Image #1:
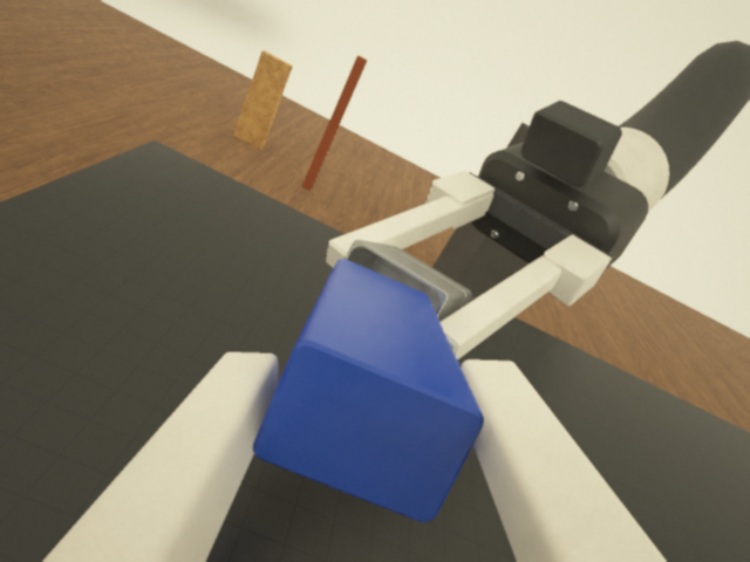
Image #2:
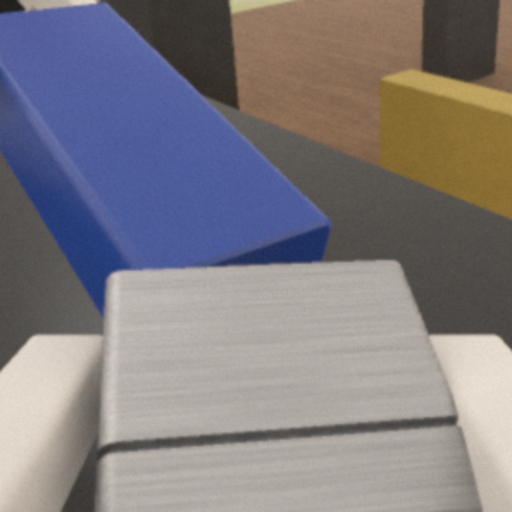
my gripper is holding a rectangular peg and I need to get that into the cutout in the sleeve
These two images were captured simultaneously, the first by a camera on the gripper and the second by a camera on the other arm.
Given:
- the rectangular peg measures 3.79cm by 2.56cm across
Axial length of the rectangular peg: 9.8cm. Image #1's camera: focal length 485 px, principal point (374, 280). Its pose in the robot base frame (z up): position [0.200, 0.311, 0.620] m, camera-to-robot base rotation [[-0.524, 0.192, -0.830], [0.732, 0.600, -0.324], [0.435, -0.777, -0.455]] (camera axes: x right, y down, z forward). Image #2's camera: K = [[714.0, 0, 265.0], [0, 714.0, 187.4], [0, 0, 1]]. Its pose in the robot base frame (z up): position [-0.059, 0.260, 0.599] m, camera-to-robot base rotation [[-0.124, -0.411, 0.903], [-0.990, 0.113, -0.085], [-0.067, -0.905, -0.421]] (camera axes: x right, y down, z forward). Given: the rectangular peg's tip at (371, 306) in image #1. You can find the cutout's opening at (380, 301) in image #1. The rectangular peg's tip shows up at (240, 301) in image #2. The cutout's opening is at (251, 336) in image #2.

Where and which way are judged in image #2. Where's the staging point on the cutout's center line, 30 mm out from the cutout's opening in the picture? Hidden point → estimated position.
(233, 219)
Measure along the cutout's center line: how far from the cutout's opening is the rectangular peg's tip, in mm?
9.1 mm
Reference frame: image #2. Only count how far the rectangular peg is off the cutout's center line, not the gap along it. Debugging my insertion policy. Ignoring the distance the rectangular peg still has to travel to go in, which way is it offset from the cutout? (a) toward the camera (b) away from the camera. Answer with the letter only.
b
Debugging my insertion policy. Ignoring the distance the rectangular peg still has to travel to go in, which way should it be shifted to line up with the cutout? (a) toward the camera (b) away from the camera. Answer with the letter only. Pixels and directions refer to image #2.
a
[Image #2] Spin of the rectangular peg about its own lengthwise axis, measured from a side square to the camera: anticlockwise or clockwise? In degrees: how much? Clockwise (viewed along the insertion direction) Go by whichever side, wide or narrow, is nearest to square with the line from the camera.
32° anticlockwise
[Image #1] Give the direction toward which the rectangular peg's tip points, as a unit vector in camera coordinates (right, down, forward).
[0.00, -0.20, 0.98]
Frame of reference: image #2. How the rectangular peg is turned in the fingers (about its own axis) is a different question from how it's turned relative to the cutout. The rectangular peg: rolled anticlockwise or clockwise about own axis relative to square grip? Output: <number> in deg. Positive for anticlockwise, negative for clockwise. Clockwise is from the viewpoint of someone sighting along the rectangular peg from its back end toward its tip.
-22
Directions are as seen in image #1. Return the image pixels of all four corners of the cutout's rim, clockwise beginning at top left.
(356, 241), (444, 296), (406, 363), (322, 306)
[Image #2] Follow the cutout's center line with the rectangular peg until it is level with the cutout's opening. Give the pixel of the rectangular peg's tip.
(245, 341)
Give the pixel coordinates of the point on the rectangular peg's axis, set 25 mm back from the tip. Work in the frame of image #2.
(173, 218)
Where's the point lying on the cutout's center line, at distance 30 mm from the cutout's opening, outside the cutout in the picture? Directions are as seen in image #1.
(346, 304)
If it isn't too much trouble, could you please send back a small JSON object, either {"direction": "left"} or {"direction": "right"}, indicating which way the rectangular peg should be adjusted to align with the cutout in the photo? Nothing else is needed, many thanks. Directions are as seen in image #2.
{"direction": "right"}
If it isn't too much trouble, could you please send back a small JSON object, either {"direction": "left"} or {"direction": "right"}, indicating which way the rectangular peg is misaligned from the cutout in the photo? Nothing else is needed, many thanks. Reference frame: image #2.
{"direction": "left"}
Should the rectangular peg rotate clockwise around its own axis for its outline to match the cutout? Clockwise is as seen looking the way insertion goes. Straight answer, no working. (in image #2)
yes
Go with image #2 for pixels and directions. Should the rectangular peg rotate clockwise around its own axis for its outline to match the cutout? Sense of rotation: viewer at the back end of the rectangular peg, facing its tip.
yes
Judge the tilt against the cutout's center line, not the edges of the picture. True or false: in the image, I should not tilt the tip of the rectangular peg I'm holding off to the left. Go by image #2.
False
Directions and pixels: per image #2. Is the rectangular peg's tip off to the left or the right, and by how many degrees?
The right, 25°
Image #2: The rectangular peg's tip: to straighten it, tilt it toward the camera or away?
Toward, by 6°.
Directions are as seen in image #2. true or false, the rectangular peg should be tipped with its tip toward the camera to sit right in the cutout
true
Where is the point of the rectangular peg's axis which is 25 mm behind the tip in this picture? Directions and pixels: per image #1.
(371, 324)
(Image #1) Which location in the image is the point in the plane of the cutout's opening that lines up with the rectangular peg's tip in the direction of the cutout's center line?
(381, 305)
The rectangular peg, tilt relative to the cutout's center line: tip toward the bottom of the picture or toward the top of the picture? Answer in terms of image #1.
up
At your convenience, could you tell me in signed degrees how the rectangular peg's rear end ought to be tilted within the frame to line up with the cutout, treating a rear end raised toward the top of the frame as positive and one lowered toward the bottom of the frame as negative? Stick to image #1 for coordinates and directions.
+14°
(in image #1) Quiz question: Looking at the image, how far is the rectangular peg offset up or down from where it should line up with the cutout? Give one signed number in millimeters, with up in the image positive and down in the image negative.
-1.5 mm
